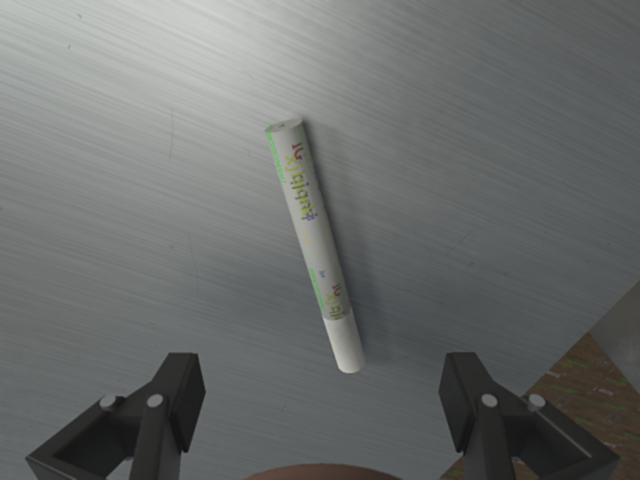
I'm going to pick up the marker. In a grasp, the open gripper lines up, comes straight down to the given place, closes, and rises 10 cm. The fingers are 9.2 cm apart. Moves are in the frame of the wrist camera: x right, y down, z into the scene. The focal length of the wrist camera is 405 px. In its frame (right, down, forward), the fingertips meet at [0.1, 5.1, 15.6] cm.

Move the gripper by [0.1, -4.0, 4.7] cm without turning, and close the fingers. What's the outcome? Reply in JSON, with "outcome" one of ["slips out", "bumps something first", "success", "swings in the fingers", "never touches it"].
{"outcome": "success"}
